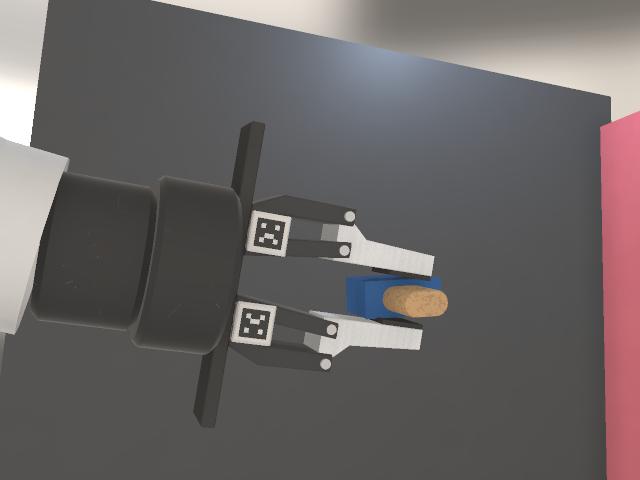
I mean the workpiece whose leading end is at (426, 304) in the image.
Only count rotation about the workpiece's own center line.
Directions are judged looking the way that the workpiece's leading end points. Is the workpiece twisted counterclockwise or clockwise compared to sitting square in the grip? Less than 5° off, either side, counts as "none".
Clockwise
